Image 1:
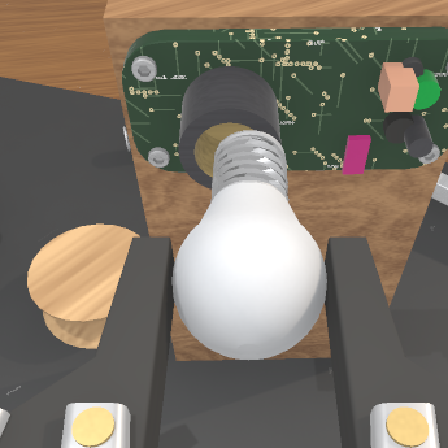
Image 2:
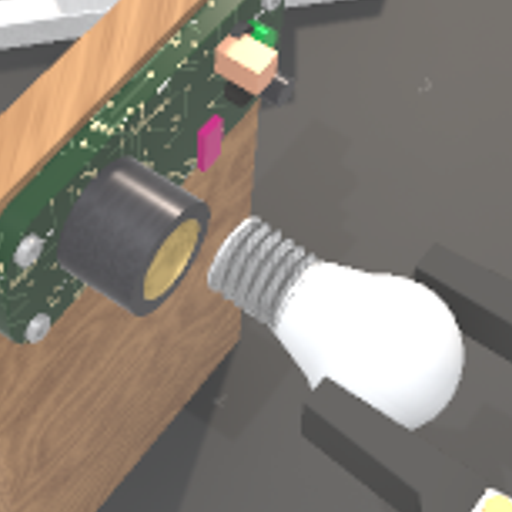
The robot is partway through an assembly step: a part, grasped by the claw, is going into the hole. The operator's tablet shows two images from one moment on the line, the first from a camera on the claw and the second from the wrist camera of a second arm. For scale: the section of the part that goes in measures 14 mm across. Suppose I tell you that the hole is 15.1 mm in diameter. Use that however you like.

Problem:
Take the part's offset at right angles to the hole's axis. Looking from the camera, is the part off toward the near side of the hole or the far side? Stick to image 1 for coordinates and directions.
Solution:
Near side
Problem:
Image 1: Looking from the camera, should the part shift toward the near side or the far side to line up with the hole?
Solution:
Far side
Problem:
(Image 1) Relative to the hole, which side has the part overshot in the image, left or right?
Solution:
Right
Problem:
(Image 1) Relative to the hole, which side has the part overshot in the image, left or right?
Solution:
Right
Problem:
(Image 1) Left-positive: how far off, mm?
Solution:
-4 mm
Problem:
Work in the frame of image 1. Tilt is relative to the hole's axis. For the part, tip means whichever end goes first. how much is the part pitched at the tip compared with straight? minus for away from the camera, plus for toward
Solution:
+2°
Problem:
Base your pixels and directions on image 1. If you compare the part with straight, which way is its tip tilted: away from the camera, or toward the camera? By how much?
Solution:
Toward the camera, 2 degrees
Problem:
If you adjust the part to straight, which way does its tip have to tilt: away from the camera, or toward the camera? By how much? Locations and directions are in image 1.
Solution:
Away from the camera, 2 degrees
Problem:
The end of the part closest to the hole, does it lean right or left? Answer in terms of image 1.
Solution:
It leans right.
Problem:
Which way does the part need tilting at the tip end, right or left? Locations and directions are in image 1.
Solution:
Left
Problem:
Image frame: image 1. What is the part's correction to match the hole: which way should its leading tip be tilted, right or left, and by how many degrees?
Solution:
Left, 2 degrees
